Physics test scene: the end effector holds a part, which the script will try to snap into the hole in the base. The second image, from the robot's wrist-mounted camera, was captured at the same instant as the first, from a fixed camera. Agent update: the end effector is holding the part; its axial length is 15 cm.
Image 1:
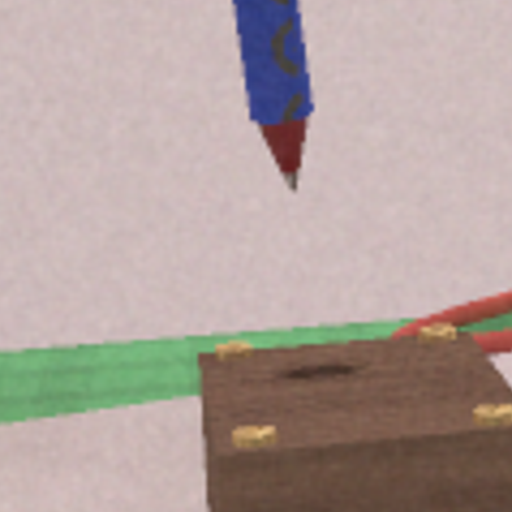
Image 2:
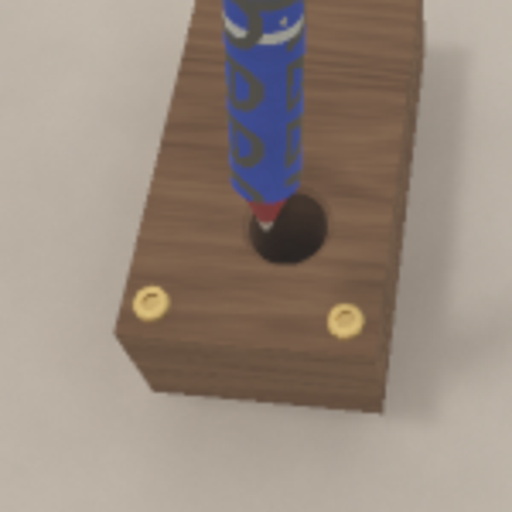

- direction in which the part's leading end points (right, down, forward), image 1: [0.11, 0.96, 0.25]
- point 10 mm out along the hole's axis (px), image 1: [315, 303]

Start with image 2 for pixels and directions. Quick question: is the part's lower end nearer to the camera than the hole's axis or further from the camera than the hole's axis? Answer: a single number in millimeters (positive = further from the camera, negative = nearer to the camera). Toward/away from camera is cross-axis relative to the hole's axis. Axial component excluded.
-12
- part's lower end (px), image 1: [293, 190]
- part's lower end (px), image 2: [266, 227]

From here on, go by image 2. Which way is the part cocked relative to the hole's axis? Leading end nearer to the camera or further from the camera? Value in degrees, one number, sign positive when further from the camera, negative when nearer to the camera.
-8

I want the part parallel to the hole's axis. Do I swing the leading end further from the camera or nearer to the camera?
further

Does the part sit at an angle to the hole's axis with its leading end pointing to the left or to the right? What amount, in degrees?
9 degrees left

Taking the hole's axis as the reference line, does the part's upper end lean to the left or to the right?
right
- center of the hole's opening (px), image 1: [319, 367]
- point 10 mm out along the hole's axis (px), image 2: [280, 200]
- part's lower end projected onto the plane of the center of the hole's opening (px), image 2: [286, 293]
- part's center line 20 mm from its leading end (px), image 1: [275, 70]
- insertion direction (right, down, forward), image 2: [0.03, 0.54, 0.84]
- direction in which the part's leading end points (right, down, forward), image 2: [-0.08, 0.68, 0.73]
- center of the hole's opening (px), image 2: [287, 225]
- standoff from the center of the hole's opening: 26 mm
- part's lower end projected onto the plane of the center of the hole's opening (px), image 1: [303, 355]

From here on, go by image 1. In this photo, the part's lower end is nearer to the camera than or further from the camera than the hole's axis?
further
